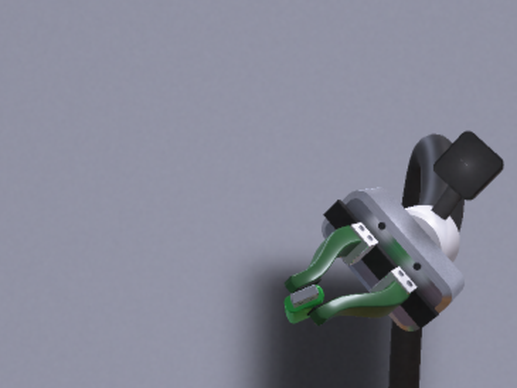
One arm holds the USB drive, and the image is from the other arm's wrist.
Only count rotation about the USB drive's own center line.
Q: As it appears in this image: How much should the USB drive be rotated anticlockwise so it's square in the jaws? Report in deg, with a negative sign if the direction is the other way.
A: 16
